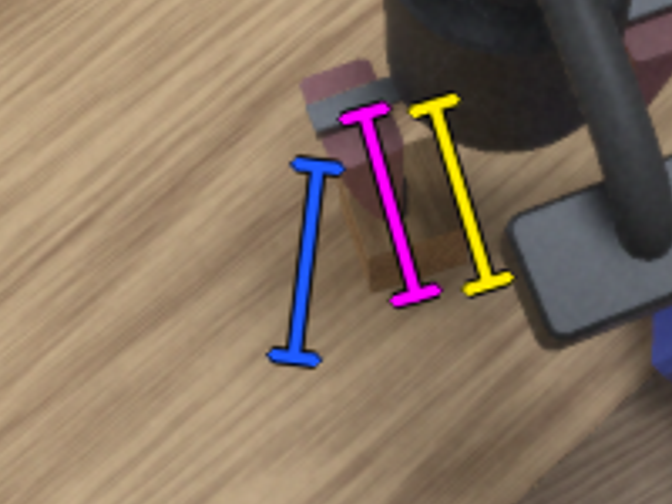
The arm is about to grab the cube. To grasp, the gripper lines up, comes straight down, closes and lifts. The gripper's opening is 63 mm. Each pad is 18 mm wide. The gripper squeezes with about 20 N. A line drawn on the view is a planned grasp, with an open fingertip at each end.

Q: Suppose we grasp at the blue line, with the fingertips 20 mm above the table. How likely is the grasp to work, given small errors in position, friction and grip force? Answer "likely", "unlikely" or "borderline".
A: unlikely
